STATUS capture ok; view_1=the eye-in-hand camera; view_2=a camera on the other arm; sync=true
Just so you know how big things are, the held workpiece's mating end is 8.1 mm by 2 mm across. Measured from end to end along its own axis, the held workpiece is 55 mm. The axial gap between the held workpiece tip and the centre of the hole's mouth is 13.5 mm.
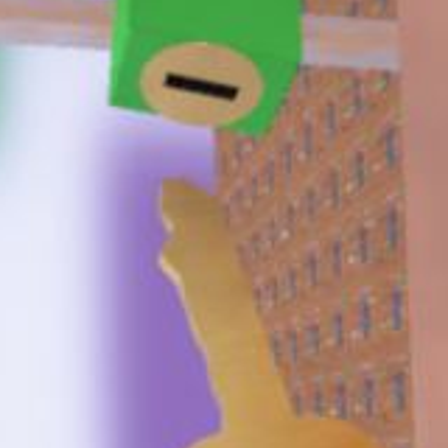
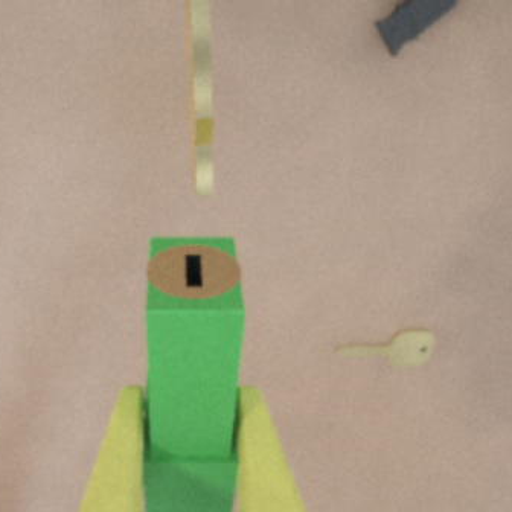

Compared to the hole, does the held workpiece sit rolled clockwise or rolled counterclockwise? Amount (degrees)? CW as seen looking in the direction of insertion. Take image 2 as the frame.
counterclockwise, 4°
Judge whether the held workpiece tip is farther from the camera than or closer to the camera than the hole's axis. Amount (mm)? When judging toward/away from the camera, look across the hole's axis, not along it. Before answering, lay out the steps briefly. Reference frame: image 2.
Image 2: tip at [203, 194], hole at [193, 270]
Image 1: tip at [171, 183], hole at [201, 86]
Let g be the gap along the axis, d the offset away from image 2's camera, and s the offset to the right in image 2
s ≈ 1.0 mm
In image 2 it looks 9.6 mm out along the axis: 0.83 g + 0.56 d = 9.6
In image 1 it looks -3.0 mm across the axis (right is positive): 0.96 d - 0.27 s = -3.0
Solving: g = 13.5 mm, d = -2.8 mm
So: closer, 2.8 mm
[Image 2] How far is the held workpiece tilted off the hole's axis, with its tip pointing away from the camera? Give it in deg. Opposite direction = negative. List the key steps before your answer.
If it were straight, the held workpiece would be seen about 63° from end-on
It's seen about 81° from end-on
Its back end leans 81 - 63 = 18° farther from the camera, so its tip points closer to the camera
So: -18
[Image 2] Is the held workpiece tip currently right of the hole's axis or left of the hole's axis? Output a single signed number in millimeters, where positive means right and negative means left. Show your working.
Tip at [203, 194], hole at [193, 270]
Gap along the axis ≈ 13.5 mm
Pushed straight in, it lands at [200, 281]
Its miss has a component of 6.8 px right
Scale that way ≈ 6.84 px/mm
Offset = 6.8 / 6.84 = 1.0 mm
So: 1.0
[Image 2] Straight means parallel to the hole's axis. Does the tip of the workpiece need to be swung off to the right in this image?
No.
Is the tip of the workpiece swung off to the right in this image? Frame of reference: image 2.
Yes.
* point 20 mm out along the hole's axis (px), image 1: [196, 234]
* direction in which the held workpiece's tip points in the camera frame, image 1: [-0.30, -0.89, 0.35]
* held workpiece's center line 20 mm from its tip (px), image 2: [197, 12]
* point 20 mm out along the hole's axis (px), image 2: [197, 134]
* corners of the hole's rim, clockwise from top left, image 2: [184, 254], [200, 254], [203, 287], [185, 287]
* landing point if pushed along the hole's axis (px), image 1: [175, 86]
